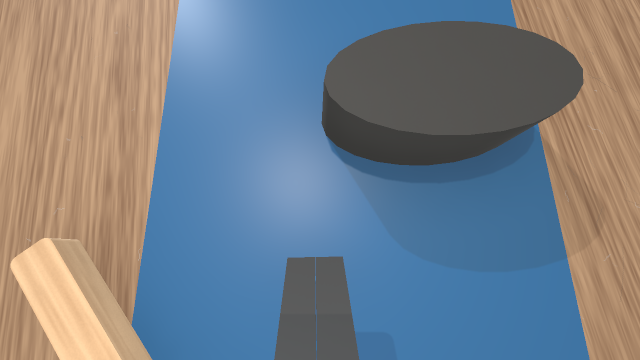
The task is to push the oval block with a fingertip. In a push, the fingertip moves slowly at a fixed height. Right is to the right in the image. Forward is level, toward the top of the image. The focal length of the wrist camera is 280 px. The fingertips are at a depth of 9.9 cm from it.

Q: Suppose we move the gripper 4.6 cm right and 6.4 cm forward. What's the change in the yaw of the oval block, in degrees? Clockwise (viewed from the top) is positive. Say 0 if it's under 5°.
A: 0
